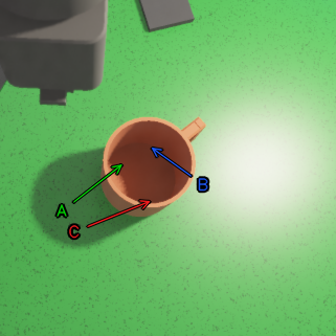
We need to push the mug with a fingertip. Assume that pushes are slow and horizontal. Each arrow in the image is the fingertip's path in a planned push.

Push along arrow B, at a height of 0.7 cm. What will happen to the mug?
It slides, and turns counterclockwise by about 30° (seen from above).
